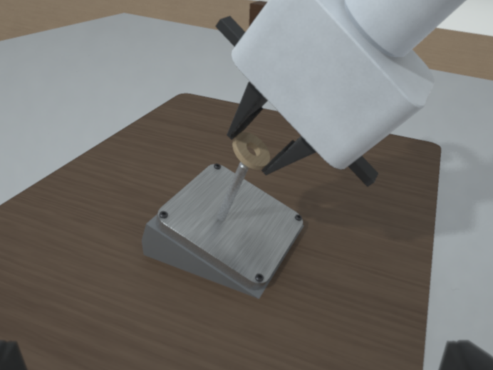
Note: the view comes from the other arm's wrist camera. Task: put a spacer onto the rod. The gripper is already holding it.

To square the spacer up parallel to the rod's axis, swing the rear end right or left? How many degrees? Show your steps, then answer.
Leading end at (249,152)
10 mm back along its center line: (258,143)
If it were straight, that would be at (255,140)
The difference has a component of 4.4 px right
At about 1.59 px/mm, that's 4.4 / 1.59 = 2.8 mm
Its rear end leans asin(2.8 / 10) = 16° that way, so its leading end points left
Answer: 16° left

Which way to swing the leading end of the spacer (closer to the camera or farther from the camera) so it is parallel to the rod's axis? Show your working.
Leading end at (249,152)
10 mm back along its center line: (258,143)
If it were straight, that would be at (255,140)
The difference has a component of 0.6 px closer to the camera
At about 0.87 px/mm, that's 0.6 / 0.87 = 0.7 mm
Its rear end leans asin(0.7 / 10) = 4° that way, so its leading end points farther from the camera
Answer: Closer

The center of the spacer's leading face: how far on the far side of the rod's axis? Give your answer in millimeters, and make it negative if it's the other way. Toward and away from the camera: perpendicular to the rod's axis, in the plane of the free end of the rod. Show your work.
Leading end at (249,152), rod at (244,164)
Gap along the axis ≈ 4.8 mm
Pushed straight on, it lands at (247,158)
Its miss has a component of 6.4 px farther from the camera
Scale that way ≈ 0.91 px/mm
Offset = 6.4 / 0.91 = 7.0 mm
Answer: 7.0

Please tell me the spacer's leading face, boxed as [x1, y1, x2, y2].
[232, 136, 266, 169]

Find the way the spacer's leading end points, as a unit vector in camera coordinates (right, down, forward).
[-0.57, 0.49, 0.65]

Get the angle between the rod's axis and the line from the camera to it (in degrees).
54

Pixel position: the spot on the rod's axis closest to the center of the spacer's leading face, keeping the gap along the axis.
(247,158)

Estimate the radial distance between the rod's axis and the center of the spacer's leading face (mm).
7.0
